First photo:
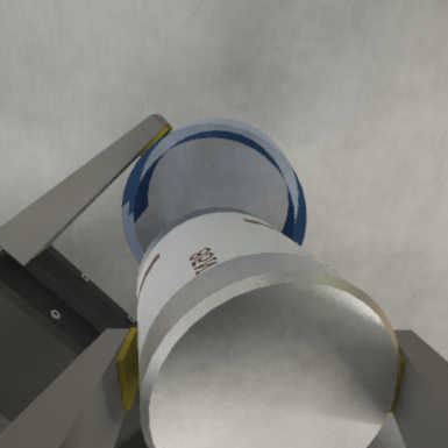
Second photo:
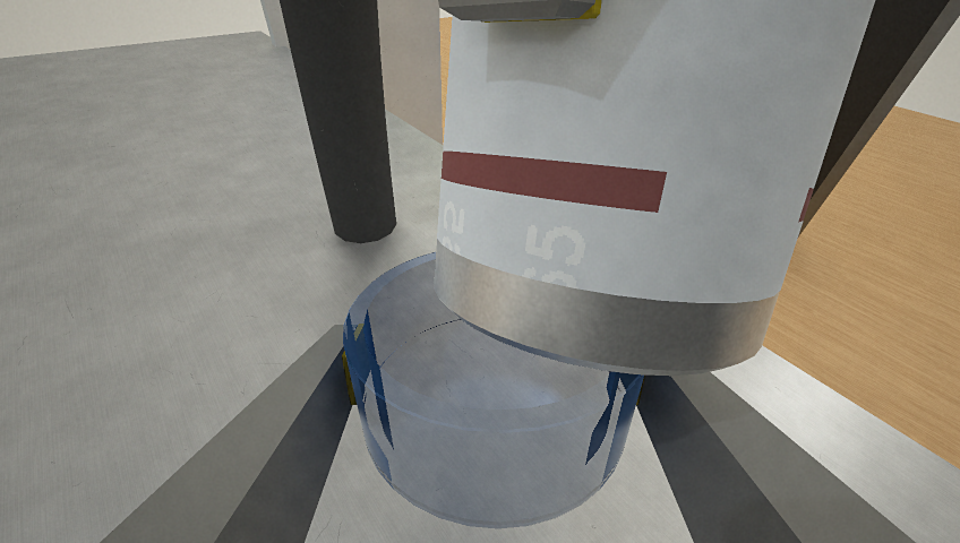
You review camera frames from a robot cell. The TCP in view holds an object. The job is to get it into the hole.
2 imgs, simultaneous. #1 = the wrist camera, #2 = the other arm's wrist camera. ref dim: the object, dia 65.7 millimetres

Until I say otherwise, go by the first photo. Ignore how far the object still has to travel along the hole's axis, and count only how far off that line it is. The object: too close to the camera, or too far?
Too far

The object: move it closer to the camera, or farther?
Closer
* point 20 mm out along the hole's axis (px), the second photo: x=496, y=240
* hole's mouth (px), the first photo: x=213, y=222
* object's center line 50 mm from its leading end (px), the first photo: x=247, y=341

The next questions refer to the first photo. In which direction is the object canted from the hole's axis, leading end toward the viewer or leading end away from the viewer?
away
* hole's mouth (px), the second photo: x=495, y=308
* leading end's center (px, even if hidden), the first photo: x=217, y=284

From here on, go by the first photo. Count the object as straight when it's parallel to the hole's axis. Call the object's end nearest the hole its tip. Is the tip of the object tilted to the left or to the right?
The tip is tilted to the left.

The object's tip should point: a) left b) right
b
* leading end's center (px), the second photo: x=582, y=302
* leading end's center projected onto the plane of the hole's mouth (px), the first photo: x=218, y=273
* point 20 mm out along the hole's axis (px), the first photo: x=210, y=238
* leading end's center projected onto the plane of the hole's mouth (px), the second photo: x=576, y=343
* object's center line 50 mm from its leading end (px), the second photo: x=629, y=48
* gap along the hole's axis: 11.6 mm

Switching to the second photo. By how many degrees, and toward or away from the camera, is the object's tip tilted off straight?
15 degrees, toward the camera.

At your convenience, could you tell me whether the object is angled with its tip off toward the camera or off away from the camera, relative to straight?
Toward

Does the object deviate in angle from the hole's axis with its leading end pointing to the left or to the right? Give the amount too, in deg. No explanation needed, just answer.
left, 3 deg

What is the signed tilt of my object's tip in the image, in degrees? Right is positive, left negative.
-3°
